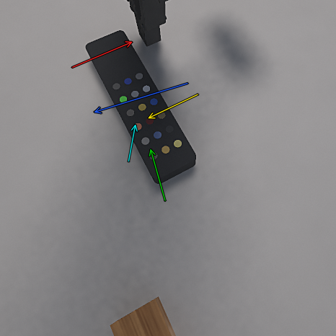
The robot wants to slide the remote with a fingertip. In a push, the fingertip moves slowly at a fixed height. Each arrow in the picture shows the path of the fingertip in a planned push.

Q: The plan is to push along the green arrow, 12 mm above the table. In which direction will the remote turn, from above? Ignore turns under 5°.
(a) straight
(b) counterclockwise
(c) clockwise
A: a
